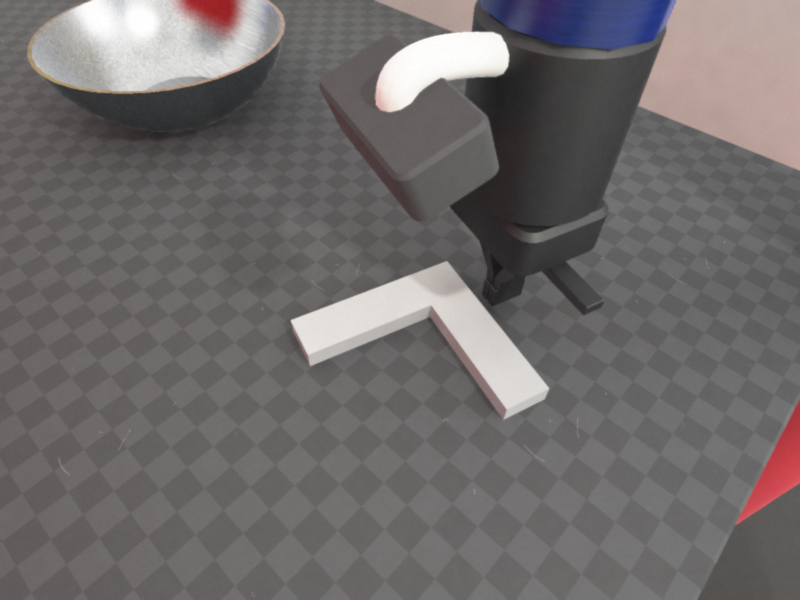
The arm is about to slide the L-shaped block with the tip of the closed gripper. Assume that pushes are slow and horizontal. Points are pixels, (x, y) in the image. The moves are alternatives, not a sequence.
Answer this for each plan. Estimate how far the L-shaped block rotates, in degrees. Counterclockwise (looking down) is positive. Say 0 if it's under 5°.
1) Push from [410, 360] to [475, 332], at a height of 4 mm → 12
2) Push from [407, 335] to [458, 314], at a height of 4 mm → 0
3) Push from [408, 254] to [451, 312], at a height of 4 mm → -18
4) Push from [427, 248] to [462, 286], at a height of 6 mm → -17
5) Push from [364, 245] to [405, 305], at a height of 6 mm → 0
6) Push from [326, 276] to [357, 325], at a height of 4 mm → 11
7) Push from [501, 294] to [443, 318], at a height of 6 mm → 0
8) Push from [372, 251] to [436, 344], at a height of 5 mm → 0
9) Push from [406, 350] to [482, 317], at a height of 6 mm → 8
